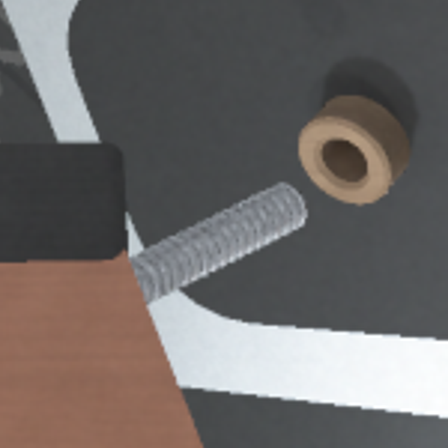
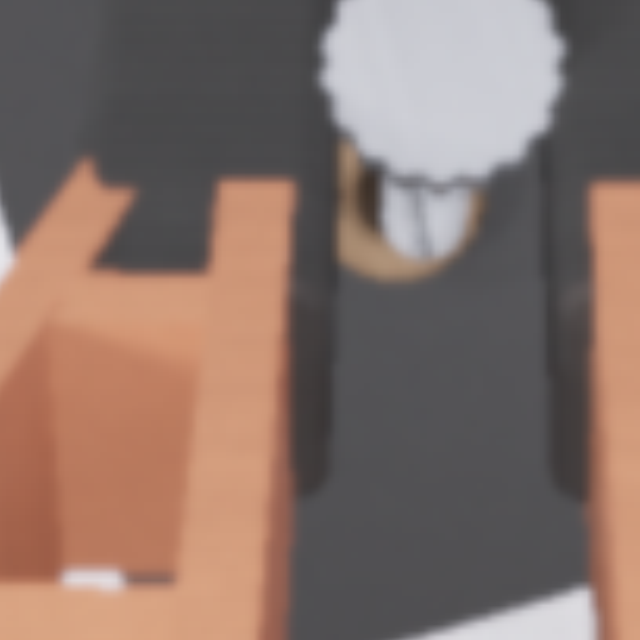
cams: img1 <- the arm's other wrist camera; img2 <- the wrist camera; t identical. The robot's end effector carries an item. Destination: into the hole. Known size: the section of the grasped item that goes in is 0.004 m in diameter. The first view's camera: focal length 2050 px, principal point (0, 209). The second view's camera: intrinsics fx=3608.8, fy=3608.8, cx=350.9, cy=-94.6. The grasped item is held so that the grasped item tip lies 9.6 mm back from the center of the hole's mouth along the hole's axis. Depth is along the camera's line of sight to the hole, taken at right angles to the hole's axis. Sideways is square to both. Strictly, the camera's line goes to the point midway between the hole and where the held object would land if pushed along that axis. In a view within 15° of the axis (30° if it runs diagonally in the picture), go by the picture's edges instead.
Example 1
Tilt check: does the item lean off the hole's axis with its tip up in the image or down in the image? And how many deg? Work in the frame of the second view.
15° down
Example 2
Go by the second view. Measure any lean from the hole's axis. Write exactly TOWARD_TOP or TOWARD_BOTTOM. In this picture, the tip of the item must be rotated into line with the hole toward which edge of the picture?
TOWARD_TOP
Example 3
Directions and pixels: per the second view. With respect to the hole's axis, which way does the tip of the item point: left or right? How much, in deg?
8° left
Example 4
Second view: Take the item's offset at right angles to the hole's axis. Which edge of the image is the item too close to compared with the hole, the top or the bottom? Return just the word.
bottom
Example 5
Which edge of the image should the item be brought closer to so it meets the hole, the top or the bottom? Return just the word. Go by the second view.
top
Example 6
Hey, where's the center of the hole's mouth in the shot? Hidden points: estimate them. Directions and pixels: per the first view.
(341, 163)
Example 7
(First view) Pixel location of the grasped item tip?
(291, 204)
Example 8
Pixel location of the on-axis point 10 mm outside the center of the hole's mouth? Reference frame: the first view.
(282, 229)
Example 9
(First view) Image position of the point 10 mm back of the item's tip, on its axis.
(201, 249)
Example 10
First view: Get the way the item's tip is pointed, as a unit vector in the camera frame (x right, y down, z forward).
[0.77, -0.35, 0.53]
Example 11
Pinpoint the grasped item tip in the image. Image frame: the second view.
(423, 221)
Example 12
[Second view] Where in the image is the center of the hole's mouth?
(394, 196)
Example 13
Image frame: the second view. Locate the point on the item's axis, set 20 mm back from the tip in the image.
(434, 133)
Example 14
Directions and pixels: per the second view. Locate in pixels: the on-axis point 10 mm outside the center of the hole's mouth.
(369, 208)
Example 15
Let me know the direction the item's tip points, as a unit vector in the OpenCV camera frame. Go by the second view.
[0.00, 0.28, 0.96]
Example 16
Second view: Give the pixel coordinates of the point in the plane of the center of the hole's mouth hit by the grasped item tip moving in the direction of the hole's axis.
(445, 209)
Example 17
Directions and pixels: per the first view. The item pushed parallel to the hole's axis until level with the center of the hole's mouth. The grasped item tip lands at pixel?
(348, 140)
